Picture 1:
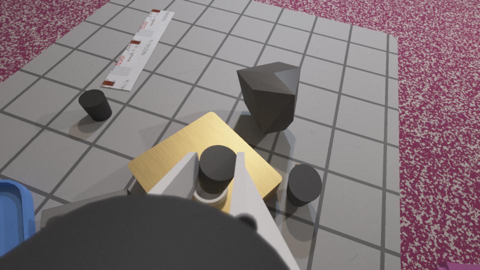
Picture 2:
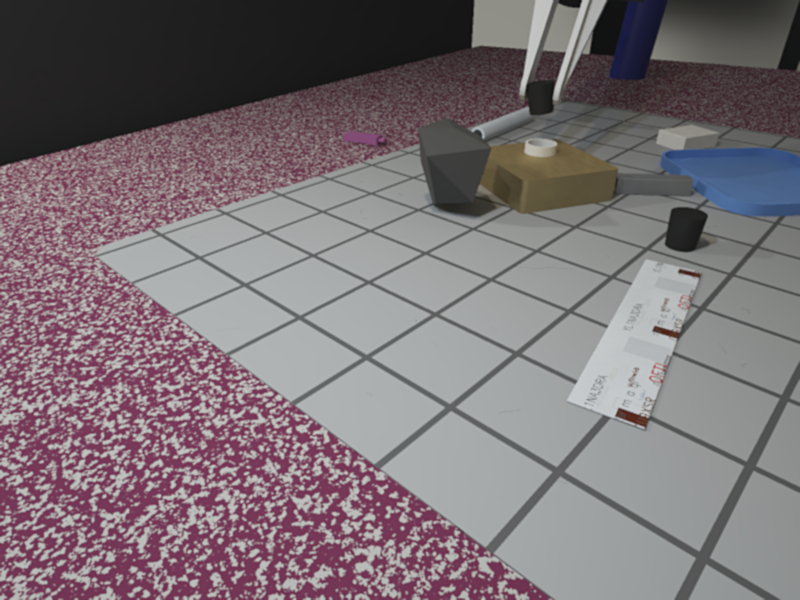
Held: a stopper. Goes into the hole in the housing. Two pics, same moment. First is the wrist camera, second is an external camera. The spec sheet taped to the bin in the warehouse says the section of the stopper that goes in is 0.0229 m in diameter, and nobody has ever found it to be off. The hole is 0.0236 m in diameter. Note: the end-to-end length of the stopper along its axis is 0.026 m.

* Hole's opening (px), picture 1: (210, 185)
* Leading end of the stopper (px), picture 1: (213, 179)
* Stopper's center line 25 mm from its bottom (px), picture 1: (219, 162)
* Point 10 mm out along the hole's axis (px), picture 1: (209, 179)
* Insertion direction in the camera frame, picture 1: [-0.06, 0.56, 0.82]
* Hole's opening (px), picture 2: (541, 142)
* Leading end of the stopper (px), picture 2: (541, 112)
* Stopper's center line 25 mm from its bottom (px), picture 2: (540, 83)
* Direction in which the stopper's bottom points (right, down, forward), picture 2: [0.17, 0.87, 0.46]
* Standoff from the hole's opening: 25.0 mm
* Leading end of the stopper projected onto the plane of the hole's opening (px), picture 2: (538, 140)
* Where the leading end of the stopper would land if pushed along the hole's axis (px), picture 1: (214, 193)
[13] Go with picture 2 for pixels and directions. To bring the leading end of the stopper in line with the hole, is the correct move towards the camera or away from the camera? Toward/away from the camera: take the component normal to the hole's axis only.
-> Towards
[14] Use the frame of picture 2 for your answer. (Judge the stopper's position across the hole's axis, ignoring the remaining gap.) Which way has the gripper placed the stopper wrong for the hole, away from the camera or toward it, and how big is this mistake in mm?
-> Away from the camera, 7.1 mm.
